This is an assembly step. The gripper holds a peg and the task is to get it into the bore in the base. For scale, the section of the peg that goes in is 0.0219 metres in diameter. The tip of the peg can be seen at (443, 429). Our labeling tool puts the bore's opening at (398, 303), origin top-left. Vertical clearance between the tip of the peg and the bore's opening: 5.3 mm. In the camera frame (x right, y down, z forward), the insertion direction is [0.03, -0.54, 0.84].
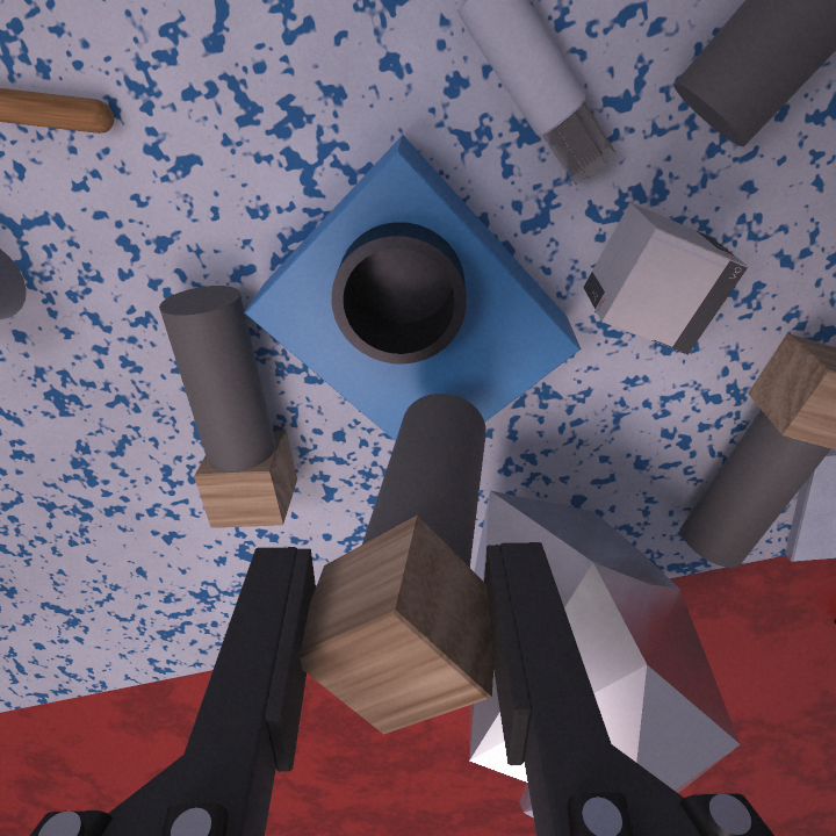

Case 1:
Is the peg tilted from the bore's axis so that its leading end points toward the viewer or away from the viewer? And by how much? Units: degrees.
toward, 1.3°

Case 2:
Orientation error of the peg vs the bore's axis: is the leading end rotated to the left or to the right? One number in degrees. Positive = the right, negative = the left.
7.2

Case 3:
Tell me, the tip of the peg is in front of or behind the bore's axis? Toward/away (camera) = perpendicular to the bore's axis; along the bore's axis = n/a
behind

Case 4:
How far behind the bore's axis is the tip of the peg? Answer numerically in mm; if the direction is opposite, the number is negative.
31.8
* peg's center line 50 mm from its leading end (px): (412, 572)
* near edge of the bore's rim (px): (400, 248)
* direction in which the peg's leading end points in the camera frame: [0.16, -0.55, 0.82]
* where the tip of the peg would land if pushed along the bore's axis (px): (443, 418)
